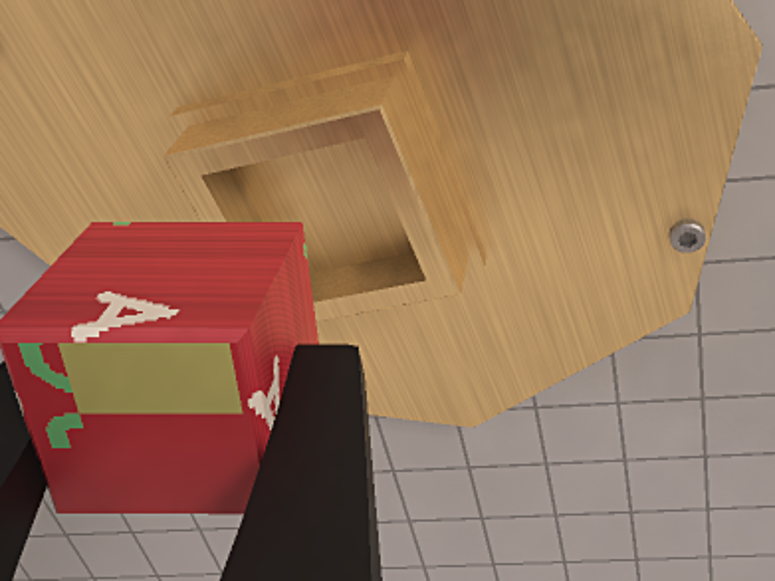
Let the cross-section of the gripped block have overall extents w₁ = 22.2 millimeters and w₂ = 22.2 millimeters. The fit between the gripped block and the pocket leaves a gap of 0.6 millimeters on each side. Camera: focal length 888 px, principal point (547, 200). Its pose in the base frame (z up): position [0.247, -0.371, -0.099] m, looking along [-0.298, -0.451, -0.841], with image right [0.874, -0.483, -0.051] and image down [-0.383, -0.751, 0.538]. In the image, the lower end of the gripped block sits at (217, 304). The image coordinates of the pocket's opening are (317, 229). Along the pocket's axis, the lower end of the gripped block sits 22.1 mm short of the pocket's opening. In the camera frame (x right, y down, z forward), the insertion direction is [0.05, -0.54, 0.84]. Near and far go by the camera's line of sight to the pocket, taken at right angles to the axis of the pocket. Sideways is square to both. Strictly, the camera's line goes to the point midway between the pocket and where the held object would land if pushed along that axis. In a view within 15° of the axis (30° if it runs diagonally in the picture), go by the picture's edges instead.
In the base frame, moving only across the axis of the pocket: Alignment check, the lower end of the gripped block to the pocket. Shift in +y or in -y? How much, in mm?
6.5 mm -y

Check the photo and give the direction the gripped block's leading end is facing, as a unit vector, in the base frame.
[-0.09, -0.06, -0.99]

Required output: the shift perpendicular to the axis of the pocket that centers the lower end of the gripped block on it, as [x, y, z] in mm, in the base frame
[1.7, -6.5, 0.0]

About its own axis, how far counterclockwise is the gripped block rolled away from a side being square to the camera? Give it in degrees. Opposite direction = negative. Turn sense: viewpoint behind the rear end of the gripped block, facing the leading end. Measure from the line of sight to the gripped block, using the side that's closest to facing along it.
33

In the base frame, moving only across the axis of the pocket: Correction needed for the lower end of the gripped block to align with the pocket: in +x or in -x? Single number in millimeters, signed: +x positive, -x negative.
1.7

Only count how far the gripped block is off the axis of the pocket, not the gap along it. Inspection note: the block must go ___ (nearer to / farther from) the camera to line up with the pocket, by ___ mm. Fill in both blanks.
Farther from, 1.8 mm

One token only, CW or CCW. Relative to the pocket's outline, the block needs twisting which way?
CCW

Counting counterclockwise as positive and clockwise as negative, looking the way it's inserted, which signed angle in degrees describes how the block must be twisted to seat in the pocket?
16°

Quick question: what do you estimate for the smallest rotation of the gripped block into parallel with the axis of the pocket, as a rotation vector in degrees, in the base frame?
[3, -5, 0]

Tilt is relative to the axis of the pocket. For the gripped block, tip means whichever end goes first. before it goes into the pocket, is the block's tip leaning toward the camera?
no
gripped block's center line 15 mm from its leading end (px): (167, 390)
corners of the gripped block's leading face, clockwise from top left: (107, 225), (296, 225), (317, 376), (145, 376)
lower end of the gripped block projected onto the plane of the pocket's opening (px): (277, 199)
